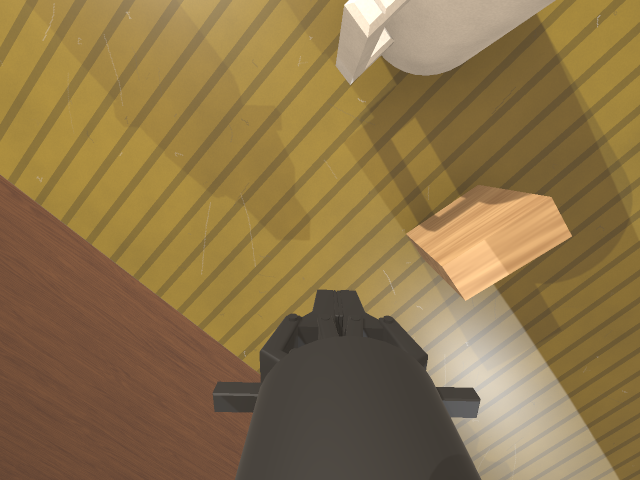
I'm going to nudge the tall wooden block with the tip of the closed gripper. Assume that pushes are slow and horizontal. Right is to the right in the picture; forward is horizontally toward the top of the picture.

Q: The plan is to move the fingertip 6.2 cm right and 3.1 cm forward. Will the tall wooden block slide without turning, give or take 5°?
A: Yes

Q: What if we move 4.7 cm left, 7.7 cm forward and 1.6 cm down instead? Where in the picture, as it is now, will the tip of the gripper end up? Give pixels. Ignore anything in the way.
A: (254, 167)

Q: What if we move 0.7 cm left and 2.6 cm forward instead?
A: (325, 261)
